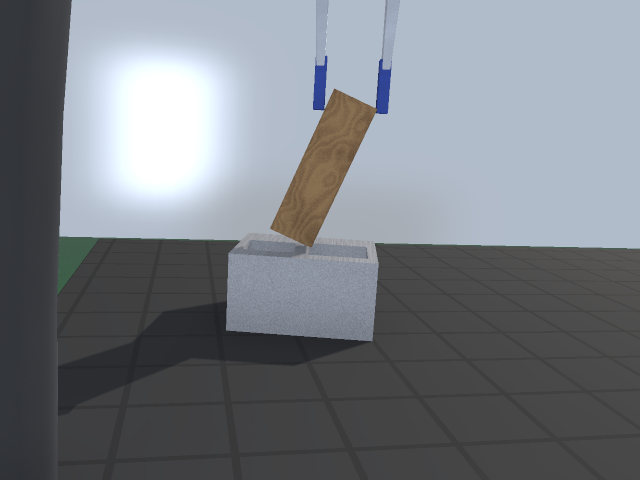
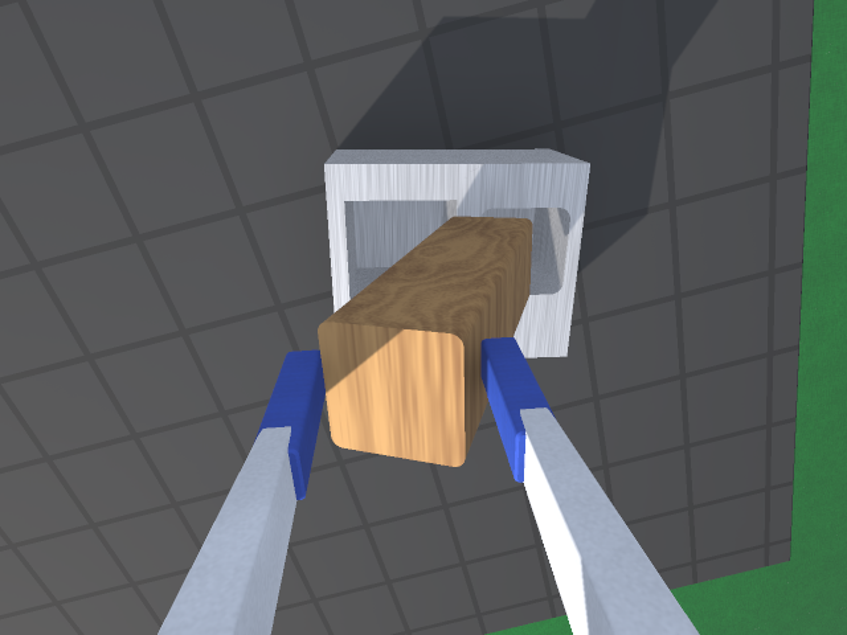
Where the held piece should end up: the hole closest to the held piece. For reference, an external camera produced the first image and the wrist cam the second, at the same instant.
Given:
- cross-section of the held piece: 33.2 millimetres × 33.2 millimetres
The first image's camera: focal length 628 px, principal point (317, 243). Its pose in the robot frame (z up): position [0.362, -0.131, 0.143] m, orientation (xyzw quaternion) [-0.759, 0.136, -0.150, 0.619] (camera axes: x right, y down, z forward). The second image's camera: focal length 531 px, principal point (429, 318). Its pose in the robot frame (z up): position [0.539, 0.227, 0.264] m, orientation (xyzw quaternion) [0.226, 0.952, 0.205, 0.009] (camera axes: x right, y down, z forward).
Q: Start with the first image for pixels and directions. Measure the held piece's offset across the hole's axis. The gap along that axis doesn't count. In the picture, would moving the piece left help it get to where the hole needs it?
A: Yes
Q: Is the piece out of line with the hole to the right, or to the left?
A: right
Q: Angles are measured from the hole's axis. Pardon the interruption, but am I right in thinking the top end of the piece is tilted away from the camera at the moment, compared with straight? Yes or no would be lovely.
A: No
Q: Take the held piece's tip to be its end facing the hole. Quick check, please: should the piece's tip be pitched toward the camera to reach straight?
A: Yes
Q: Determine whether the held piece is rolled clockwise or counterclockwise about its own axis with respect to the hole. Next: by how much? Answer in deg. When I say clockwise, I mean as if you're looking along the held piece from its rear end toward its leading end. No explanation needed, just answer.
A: 2.5° counterclockwise
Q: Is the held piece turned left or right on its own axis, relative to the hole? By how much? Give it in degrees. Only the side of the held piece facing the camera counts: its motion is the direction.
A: 2.5° right
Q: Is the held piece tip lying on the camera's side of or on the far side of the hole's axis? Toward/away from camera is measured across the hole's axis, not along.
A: Camera's side
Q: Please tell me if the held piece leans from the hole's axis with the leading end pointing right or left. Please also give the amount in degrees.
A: 21.7° left
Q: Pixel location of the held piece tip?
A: (291, 234)
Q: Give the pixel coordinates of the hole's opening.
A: (270, 245)
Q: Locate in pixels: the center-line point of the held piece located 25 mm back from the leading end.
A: (305, 204)
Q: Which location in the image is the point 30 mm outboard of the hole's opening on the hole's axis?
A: (271, 206)
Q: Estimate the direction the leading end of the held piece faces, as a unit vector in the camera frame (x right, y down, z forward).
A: [-0.42, 0.89, 0.18]
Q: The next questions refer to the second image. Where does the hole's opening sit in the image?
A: (522, 253)
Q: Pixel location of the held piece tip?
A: (489, 258)
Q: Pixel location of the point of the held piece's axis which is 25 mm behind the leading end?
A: (475, 277)
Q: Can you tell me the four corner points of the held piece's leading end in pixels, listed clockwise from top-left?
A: (448, 215), (532, 218), (529, 300), (450, 294)
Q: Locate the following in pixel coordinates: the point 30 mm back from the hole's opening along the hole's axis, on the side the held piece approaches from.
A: (541, 275)
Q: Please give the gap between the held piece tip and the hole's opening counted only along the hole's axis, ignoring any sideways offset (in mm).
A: 10
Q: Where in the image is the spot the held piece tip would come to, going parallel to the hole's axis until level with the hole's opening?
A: (485, 251)
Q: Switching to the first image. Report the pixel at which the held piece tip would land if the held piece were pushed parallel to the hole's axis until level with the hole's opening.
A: (291, 247)
